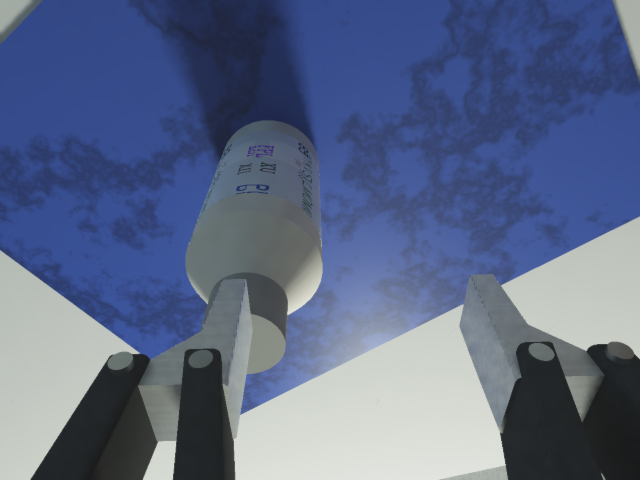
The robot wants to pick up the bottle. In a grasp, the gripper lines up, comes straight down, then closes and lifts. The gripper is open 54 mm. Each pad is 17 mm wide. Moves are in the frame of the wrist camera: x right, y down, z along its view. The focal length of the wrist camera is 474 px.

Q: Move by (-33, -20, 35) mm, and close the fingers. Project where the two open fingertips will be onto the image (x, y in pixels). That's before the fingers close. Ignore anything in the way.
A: (163, 229) and (329, 226)

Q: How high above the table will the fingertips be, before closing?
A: 111 mm

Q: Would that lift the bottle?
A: No

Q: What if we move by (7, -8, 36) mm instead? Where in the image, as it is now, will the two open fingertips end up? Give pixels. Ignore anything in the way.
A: (286, 267) and (451, 264)

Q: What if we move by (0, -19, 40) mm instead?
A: (267, 232) and (427, 229)

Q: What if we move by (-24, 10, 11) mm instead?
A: (169, 336) and (365, 331)
